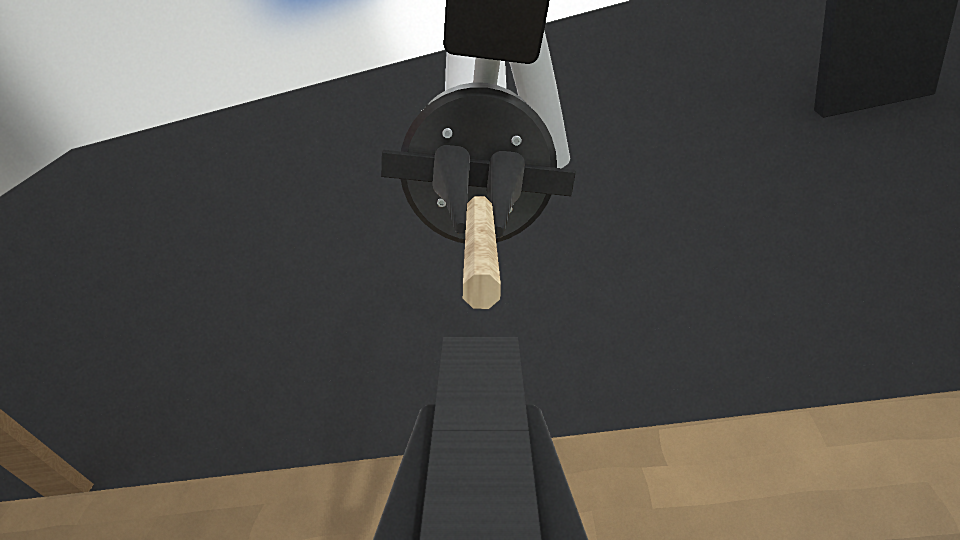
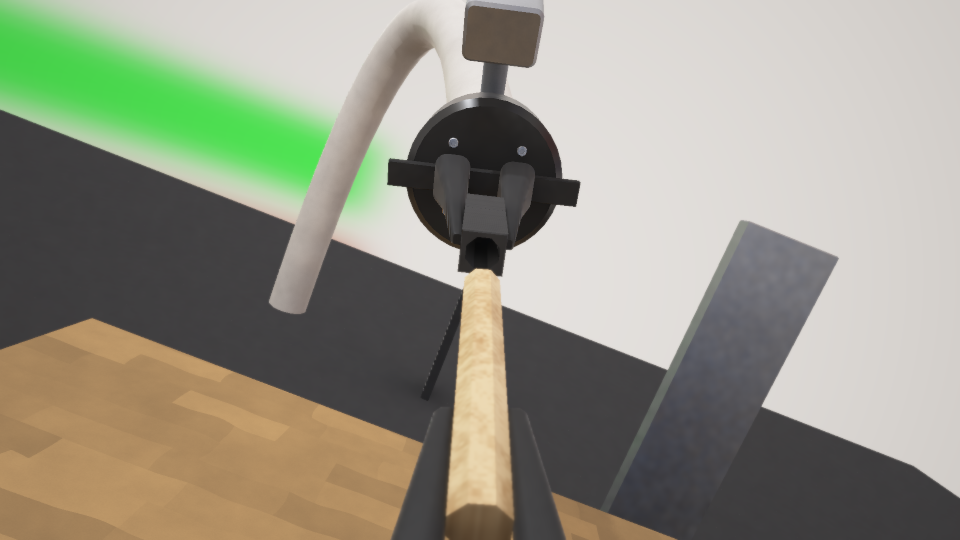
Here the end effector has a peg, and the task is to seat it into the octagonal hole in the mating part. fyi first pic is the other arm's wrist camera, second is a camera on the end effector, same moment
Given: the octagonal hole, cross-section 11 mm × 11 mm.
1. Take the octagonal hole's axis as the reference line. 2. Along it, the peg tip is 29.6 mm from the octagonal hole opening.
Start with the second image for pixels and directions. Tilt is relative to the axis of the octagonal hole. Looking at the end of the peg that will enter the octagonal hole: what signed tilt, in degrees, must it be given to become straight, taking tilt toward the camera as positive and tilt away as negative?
-3°
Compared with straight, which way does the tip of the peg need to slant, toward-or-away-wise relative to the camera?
Away from the camera
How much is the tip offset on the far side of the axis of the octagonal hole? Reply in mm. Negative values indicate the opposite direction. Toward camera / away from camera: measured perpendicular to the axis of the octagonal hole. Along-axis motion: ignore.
-2
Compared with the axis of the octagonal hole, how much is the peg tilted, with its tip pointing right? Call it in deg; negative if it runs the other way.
0
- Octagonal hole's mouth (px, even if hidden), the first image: (480, 366)
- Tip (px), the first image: (481, 291)
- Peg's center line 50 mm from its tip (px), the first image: (480, 230)
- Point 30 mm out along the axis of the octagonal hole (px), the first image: (480, 297)
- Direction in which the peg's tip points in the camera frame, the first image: [0.01, 0.39, -0.92]
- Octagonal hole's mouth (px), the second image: (482, 253)
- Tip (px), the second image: (481, 285)
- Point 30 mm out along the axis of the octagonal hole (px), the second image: (481, 292)
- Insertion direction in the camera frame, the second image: [0.01, -0.38, 0.92]
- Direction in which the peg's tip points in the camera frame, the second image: [0.01, -0.43, 0.90]
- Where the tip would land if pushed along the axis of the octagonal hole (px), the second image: (482, 248)
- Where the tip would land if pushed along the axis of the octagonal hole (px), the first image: (481, 359)
